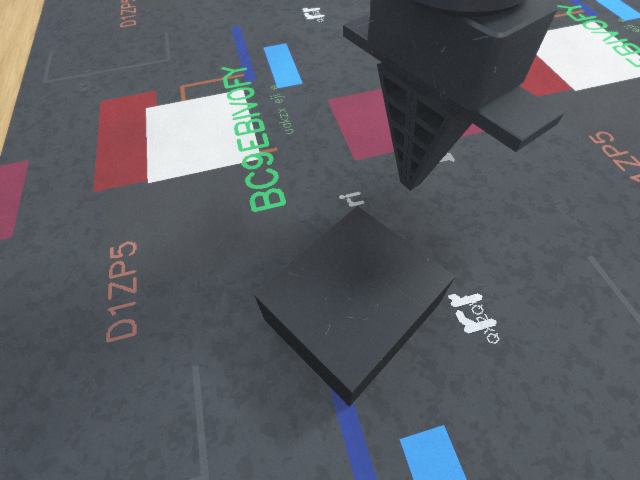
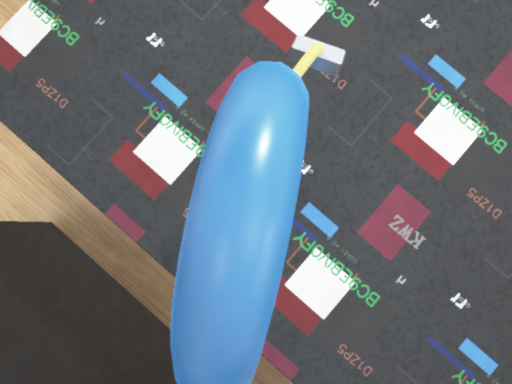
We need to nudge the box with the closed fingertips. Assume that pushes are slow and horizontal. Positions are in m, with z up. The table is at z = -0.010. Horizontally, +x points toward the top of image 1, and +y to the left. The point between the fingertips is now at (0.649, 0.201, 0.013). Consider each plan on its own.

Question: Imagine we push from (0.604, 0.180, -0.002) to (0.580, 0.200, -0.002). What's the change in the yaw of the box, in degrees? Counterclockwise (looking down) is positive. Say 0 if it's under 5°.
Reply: -15

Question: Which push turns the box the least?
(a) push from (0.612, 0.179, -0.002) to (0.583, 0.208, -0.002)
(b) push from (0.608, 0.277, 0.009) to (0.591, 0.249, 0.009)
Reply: (b)

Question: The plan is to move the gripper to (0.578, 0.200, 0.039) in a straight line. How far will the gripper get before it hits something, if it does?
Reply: All the way
